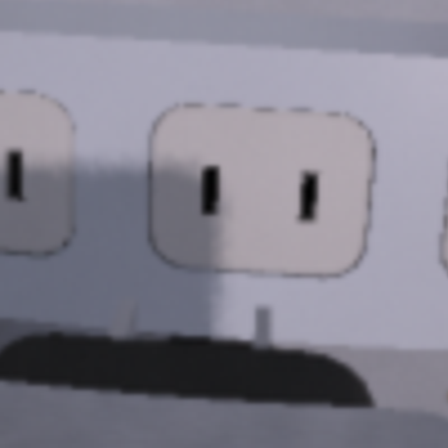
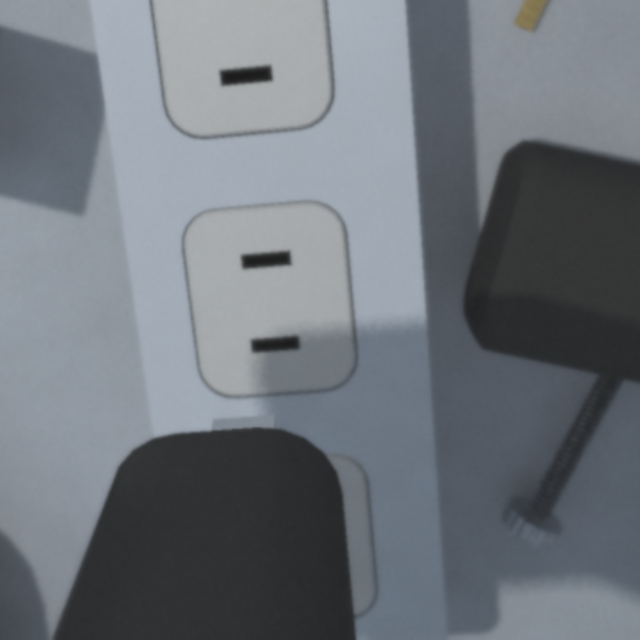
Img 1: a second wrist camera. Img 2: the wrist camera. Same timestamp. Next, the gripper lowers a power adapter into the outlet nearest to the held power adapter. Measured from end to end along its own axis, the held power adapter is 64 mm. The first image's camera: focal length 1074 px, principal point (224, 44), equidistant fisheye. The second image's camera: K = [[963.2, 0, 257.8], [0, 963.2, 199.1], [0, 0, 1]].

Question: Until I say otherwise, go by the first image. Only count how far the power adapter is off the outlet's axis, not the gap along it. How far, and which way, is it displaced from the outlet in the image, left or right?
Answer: 4.6 mm left
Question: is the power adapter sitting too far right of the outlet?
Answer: no
